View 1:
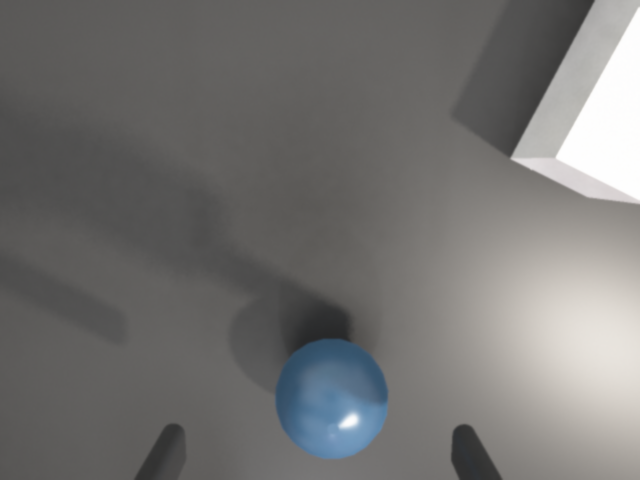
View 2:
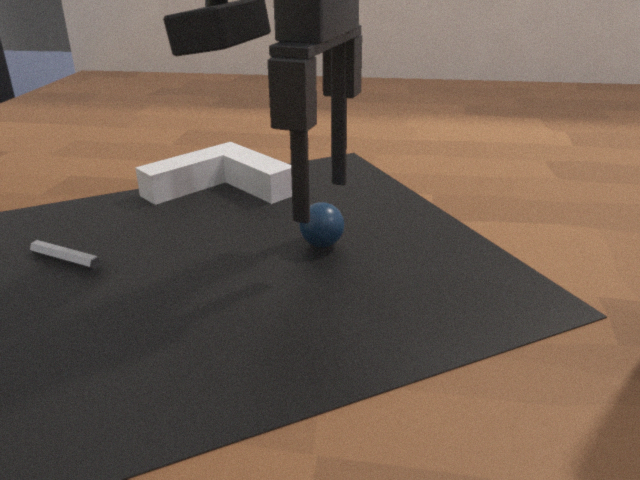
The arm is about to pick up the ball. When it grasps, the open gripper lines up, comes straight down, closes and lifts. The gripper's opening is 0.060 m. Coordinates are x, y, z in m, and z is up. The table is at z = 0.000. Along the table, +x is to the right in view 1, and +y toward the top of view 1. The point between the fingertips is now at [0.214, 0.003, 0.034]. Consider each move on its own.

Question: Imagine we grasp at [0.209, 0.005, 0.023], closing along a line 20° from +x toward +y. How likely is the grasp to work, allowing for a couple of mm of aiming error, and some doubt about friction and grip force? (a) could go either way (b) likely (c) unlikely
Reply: a

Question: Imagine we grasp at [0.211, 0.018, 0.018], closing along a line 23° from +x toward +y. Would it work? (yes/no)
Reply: no

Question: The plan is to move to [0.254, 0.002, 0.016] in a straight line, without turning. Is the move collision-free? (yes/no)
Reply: no

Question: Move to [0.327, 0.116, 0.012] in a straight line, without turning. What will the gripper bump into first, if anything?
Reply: The L-shaped part
